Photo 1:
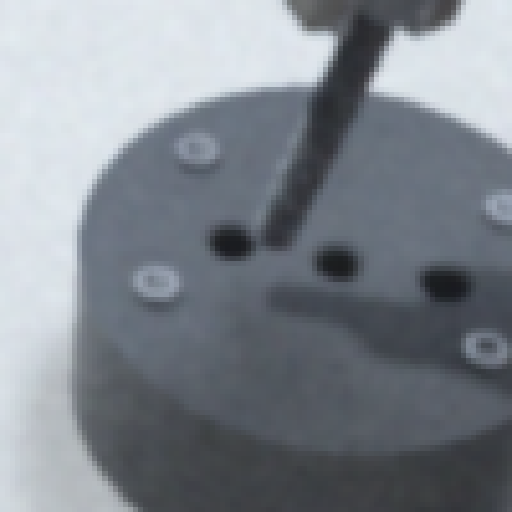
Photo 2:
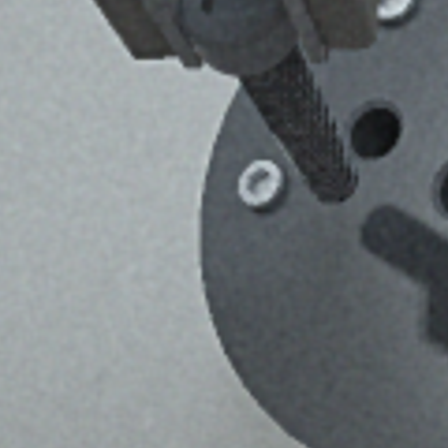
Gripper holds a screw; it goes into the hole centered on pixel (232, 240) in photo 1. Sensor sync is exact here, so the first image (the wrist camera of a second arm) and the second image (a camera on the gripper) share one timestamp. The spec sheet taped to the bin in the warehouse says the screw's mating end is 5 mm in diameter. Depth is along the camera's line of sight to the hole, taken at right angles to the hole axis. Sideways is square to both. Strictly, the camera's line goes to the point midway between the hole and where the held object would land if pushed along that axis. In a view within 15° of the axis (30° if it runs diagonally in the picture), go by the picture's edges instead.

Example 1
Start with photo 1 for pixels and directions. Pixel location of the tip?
(272, 237)

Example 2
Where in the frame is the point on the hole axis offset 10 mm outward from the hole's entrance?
(242, 173)

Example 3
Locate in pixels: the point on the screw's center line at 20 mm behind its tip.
(342, 87)

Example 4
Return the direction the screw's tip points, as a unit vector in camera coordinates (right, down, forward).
[-0.28, 0.67, 0.69]

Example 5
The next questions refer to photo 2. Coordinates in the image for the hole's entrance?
(372, 130)

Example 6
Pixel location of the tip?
(333, 179)

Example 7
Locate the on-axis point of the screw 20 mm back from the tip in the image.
(281, 86)

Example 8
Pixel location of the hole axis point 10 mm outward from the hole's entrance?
(326, 88)

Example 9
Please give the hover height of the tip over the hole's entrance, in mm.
7.6

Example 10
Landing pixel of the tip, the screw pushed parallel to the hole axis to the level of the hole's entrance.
(369, 207)

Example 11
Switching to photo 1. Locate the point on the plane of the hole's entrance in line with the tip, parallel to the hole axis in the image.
(264, 287)

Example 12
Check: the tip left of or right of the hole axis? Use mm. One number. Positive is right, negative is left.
4.2

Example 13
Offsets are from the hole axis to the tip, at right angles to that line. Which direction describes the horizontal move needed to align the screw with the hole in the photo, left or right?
Left

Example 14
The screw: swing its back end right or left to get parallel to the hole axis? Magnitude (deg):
13 degrees left

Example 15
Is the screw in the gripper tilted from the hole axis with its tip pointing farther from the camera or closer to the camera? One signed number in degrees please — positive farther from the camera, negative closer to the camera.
-7

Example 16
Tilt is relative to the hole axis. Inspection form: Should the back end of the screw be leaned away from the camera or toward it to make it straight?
The back end should be leaned 7° toward the camera.

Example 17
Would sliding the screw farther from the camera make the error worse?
No

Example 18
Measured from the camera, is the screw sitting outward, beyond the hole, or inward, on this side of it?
Inward
